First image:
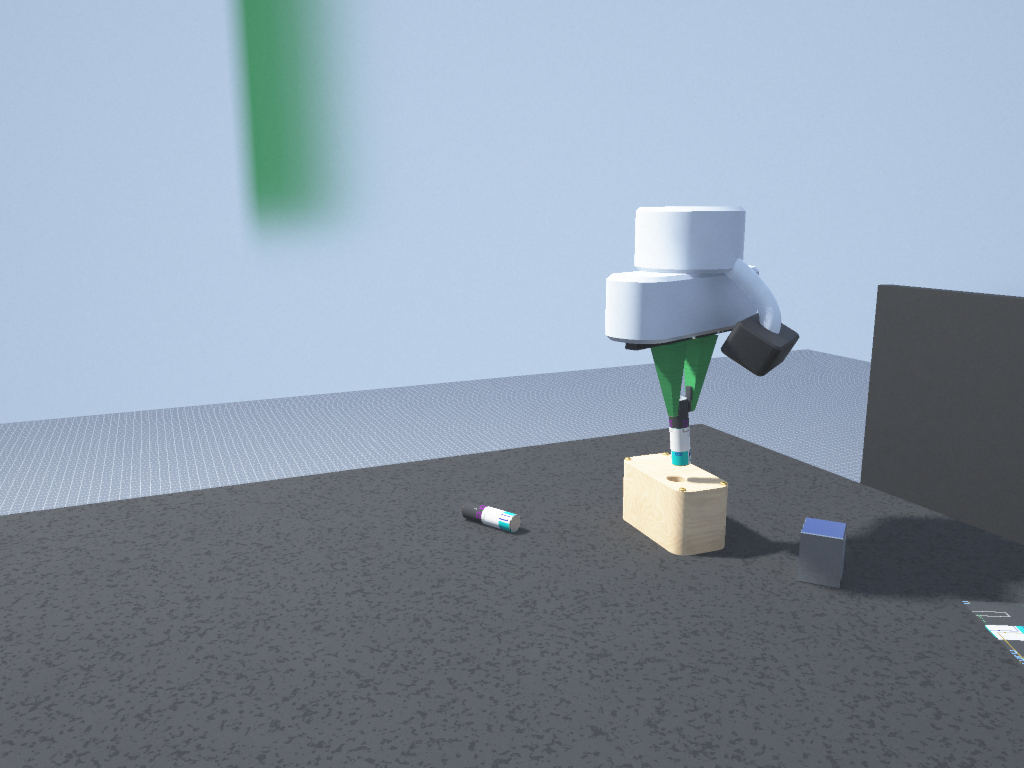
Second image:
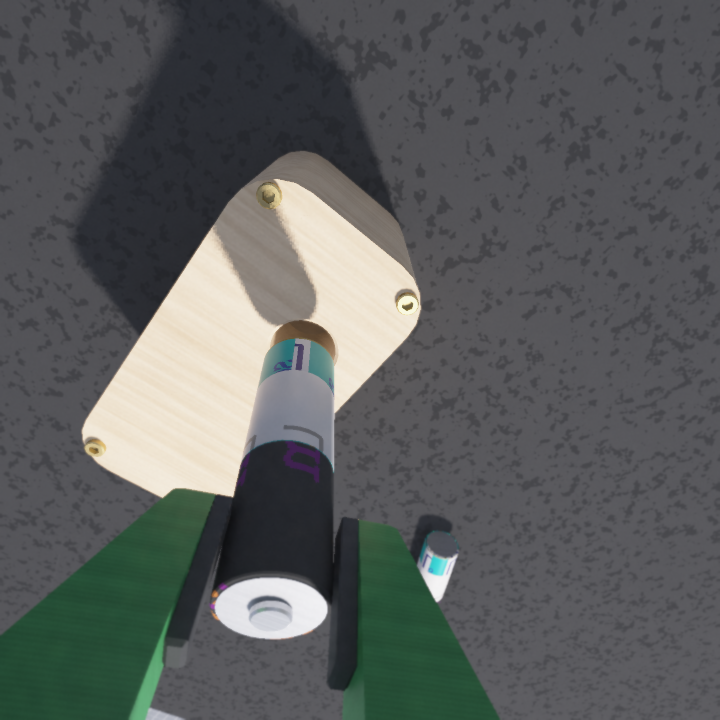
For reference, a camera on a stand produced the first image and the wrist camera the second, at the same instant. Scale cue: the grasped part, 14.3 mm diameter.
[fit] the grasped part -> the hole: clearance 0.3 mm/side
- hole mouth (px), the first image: (676, 478)
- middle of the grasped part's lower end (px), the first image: (681, 463)
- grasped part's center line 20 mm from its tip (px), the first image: (679, 437)
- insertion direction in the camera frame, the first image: [0.00, 0.98, 0.21]
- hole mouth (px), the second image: (302, 351)
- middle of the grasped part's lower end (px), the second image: (299, 366)
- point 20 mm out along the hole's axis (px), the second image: (291, 400)
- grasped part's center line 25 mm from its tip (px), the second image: (289, 455)
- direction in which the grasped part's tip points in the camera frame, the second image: [-0.04, -0.56, 0.83]
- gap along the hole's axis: 13 mm
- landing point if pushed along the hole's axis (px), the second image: (305, 338)
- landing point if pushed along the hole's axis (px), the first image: (680, 479)

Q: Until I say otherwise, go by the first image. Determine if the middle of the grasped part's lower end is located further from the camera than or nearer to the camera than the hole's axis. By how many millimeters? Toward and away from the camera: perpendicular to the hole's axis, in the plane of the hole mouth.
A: nearer, 2 mm

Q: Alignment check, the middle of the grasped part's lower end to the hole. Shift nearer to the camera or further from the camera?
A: further

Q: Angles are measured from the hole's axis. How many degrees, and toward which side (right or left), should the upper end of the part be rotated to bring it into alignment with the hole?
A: 5° to the right
